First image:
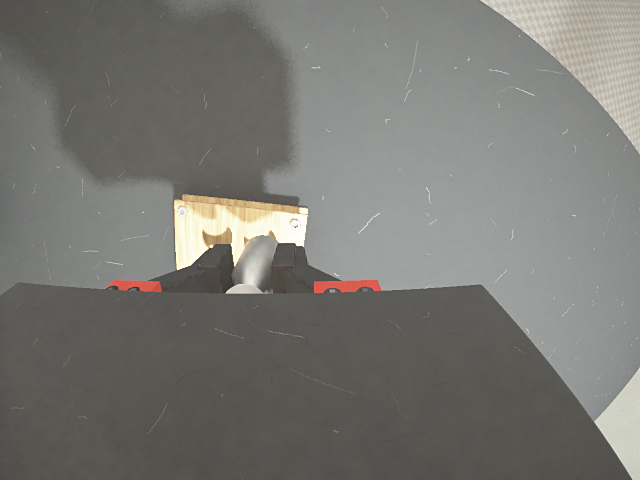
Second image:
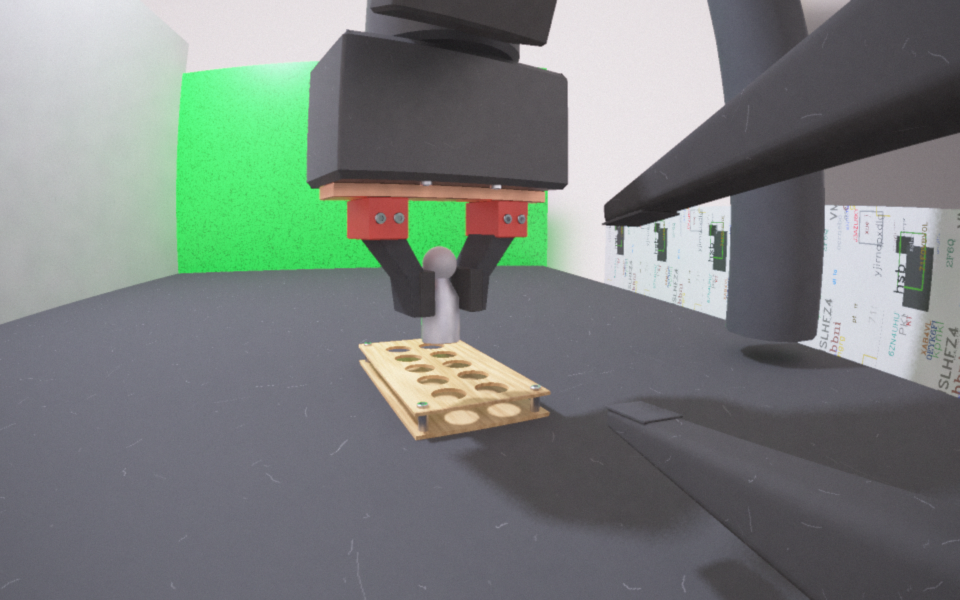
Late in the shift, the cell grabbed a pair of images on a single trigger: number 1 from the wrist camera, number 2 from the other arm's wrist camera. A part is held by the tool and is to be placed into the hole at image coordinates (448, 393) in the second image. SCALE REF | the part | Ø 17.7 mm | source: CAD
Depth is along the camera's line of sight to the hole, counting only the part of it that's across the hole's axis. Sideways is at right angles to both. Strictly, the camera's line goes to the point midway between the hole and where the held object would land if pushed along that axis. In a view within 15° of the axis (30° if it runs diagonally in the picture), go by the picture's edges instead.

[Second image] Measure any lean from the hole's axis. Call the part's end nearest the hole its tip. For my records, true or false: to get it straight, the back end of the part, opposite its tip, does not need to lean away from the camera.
True
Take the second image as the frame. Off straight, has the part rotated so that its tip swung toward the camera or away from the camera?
Toward the camera
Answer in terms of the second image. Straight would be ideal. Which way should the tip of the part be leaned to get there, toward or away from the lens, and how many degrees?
Away from the lens, 7°
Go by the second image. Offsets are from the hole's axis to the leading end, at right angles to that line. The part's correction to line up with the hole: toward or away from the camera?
Away
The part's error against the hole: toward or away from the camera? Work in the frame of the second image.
Toward
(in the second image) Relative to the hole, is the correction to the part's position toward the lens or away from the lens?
Away from the lens
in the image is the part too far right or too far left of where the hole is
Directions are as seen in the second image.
too far left
